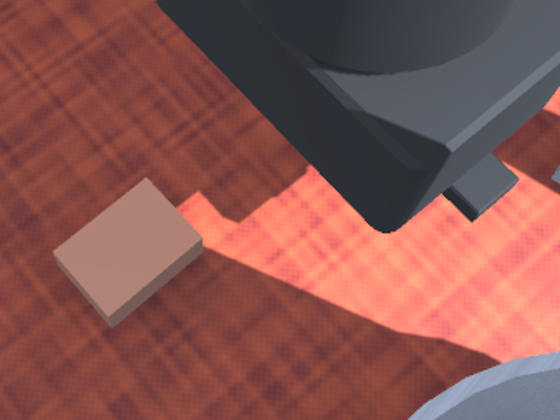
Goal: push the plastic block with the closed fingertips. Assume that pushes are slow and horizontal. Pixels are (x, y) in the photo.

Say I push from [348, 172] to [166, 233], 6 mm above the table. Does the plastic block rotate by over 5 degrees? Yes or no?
No
